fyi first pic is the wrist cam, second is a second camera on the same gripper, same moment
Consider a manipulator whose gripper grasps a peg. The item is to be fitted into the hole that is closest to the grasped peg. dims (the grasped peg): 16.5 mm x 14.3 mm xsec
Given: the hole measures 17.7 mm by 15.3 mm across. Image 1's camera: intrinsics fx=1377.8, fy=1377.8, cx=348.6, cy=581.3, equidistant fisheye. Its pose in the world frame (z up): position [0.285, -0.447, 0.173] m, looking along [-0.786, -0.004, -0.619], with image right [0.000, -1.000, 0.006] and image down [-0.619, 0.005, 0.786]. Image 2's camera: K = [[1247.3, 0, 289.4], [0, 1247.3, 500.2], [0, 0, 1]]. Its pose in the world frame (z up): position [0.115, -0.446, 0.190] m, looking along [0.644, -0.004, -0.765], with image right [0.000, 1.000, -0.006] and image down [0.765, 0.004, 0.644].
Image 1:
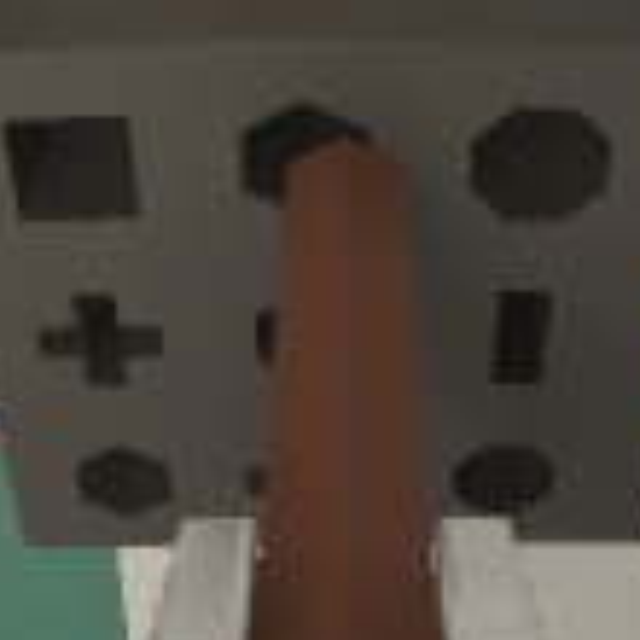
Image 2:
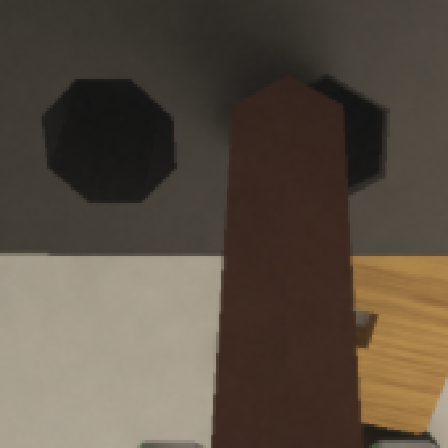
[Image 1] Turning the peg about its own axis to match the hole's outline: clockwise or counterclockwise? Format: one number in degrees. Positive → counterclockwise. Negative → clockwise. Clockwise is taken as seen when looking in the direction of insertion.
0.0
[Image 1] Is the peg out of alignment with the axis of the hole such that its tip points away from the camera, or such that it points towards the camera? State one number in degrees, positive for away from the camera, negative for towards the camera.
+5.8
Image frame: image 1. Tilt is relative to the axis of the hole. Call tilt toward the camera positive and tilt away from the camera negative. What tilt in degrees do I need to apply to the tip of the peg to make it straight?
+5.8°
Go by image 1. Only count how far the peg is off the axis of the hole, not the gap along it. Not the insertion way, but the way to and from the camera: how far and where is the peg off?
2.6 mm too far from the camera
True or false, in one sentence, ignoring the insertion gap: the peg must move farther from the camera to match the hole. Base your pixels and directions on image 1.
False, it must not move farther from the camera.
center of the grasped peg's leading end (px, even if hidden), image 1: (346, 191)
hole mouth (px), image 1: (305, 164)
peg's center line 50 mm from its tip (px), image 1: (346, 451)
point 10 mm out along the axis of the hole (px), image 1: (303, 211)
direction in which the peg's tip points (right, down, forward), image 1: [0.00, -0.72, 0.70]
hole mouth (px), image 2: (325, 143)
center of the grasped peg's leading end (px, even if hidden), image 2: (287, 131)
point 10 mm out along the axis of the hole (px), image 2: (327, 176)
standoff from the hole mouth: 2.1 mm
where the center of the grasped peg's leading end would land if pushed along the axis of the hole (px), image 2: (287, 124)
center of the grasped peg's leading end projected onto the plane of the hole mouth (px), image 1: (346, 181)
